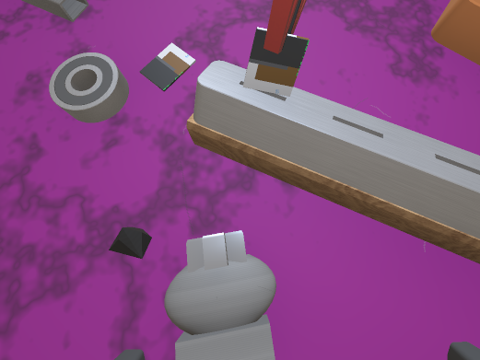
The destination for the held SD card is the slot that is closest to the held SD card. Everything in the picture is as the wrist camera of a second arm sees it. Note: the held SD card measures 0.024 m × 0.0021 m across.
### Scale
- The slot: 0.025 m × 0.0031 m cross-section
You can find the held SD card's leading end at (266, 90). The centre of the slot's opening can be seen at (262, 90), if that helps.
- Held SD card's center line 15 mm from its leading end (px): (273, 65)
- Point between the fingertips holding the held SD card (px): (277, 45)
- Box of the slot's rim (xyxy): [238, 80, 286, 101]
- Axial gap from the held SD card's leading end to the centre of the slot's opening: 2 mm
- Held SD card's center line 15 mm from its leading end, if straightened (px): (273, 66)
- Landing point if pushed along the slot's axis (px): (265, 93)
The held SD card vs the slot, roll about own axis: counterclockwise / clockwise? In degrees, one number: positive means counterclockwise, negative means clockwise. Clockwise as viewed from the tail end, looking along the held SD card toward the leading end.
16
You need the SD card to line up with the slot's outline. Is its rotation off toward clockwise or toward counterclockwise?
It's off toward counterclockwise.
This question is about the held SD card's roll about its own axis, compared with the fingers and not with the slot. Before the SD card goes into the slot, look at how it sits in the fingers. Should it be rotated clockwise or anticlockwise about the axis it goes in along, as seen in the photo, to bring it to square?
It should be rotated clockwise.
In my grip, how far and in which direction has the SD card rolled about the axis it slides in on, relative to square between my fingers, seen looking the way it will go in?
21° counterclockwise
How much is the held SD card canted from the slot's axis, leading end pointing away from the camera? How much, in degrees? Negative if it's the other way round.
-2
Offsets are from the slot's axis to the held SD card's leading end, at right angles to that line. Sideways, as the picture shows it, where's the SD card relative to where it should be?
Too far right
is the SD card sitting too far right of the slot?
yes
